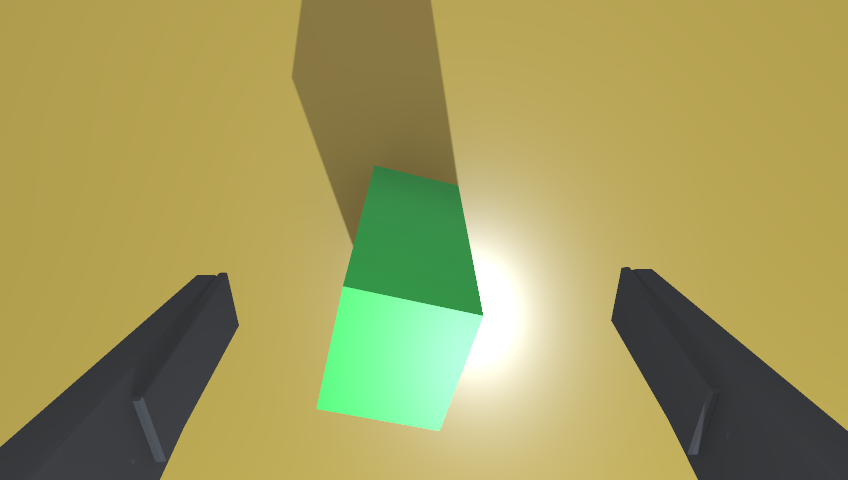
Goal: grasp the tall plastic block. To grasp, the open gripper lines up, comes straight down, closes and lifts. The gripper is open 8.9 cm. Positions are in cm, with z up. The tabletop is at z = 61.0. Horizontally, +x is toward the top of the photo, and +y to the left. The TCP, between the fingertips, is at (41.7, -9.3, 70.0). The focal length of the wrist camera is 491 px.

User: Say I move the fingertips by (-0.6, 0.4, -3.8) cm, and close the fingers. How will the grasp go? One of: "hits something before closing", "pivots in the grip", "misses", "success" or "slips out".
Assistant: success

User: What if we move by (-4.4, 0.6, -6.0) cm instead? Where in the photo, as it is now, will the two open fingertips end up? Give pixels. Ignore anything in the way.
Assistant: (290, 308) and (523, 304)

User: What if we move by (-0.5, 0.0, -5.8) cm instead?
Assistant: (293, 216) and (553, 213)
